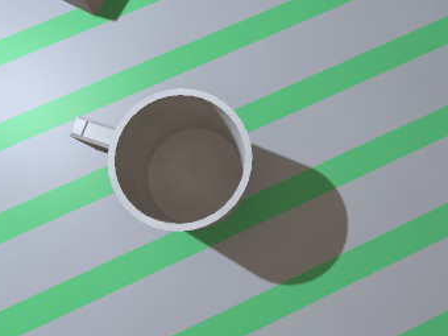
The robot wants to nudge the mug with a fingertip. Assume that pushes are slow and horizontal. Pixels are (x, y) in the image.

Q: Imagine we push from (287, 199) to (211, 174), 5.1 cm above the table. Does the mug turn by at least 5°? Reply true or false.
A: false
